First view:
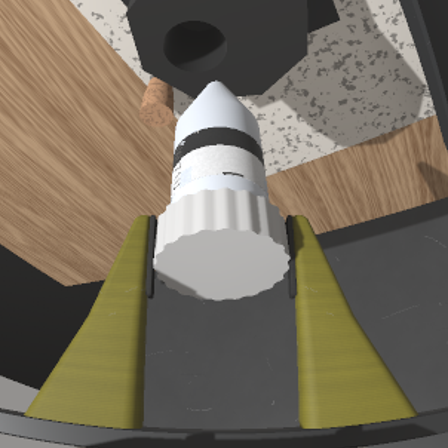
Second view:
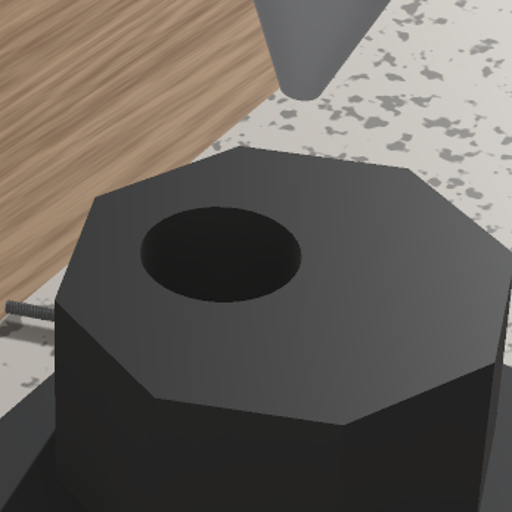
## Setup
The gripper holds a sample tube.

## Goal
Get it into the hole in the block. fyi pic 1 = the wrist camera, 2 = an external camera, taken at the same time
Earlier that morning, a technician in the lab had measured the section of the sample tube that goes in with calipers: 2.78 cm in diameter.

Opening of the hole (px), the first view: (194, 47)
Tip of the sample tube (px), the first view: (215, 88)
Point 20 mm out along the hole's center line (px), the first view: (192, 76)
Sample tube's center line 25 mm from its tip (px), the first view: (217, 133)
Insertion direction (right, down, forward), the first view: [0.00, -0.73, 0.68]
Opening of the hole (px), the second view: (220, 253)
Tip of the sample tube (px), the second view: (300, 89)
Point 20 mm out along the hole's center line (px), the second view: (224, 159)
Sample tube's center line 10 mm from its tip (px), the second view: (309, 38)
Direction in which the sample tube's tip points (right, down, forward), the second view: [-0.13, 0.77, 0.62]
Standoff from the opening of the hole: 38 mm
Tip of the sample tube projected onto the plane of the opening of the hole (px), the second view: (290, 271)
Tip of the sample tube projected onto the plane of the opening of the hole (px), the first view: (216, 31)

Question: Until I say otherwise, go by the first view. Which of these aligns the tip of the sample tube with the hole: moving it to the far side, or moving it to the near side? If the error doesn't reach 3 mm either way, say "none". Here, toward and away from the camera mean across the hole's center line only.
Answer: Far side

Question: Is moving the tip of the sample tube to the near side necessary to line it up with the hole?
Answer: No

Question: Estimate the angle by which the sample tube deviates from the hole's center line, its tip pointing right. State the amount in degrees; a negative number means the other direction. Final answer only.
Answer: -1

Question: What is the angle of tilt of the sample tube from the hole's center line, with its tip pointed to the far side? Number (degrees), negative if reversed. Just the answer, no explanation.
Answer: 6

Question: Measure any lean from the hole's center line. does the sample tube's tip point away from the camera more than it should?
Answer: yes
